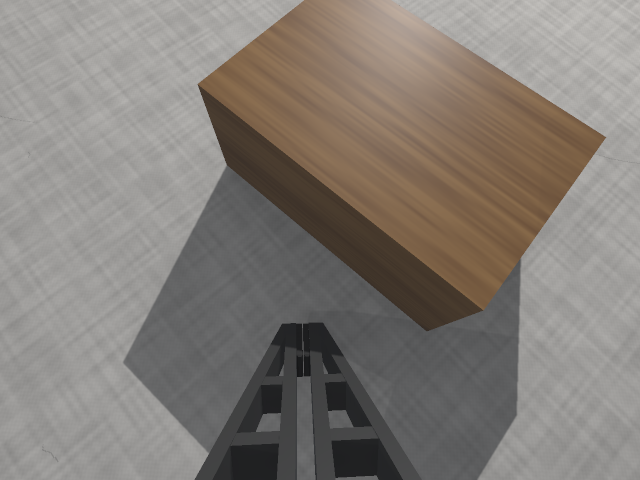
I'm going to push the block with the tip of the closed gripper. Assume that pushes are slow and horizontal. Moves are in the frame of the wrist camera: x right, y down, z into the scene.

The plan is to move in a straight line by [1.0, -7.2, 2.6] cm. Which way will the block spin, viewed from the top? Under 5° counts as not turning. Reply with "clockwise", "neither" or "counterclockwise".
clockwise

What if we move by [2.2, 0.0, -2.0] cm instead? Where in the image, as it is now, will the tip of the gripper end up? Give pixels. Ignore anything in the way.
[392, 353]
